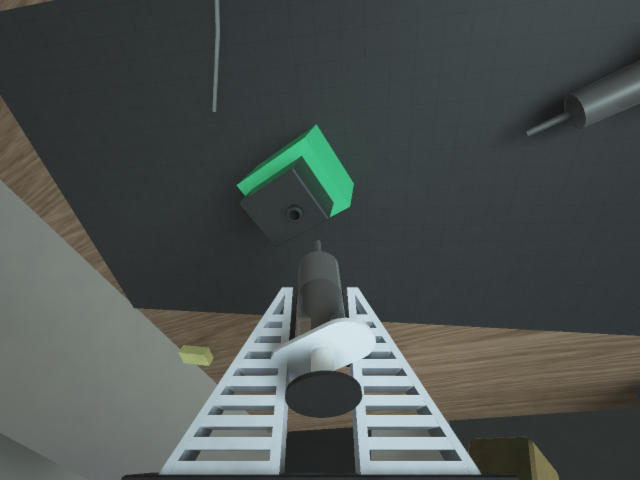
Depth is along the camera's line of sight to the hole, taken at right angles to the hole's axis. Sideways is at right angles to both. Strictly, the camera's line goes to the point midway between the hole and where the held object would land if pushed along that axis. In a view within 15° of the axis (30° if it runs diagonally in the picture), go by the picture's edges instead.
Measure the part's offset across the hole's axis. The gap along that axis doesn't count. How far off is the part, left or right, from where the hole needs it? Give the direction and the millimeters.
17.1 mm right
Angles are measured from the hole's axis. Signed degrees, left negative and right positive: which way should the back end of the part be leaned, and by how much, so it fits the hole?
-10.1°
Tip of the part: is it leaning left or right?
Left.
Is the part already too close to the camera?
No
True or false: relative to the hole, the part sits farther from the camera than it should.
True
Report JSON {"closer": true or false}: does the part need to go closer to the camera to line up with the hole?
{"closer": true}
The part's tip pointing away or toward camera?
away
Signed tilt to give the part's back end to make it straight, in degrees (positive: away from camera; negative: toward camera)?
+4.4°
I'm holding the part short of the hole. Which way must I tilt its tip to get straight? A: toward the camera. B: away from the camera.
A
